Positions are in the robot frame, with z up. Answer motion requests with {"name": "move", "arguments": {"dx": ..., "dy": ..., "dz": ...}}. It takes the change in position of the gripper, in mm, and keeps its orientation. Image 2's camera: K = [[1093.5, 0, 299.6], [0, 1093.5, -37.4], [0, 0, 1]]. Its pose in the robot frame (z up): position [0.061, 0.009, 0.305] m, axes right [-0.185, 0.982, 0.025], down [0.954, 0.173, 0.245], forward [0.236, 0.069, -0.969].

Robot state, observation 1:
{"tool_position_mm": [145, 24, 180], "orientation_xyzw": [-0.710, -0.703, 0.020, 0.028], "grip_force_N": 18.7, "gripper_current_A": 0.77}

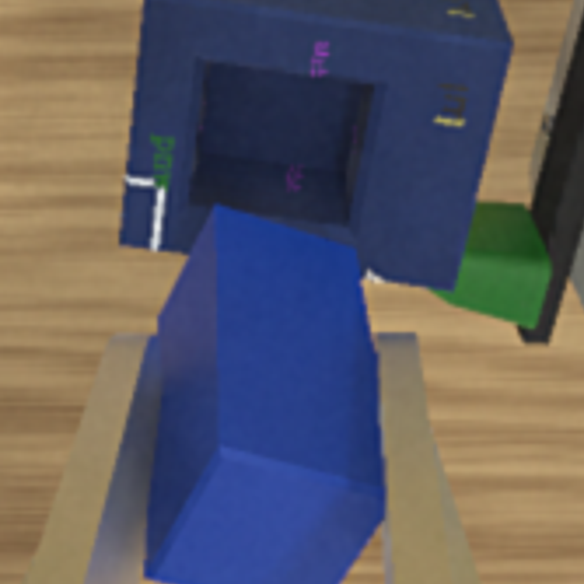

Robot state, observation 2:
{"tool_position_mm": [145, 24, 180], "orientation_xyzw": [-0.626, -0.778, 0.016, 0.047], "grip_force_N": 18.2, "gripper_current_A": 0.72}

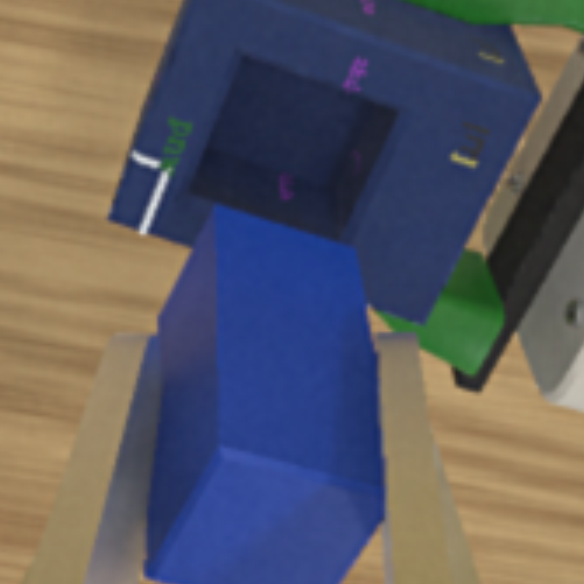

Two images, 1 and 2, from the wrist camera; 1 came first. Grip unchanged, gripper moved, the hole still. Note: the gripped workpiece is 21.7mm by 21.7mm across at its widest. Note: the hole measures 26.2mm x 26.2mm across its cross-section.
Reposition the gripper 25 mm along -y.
{"name": "move", "arguments": {"dx": 0, "dy": -25, "dz": 0}}
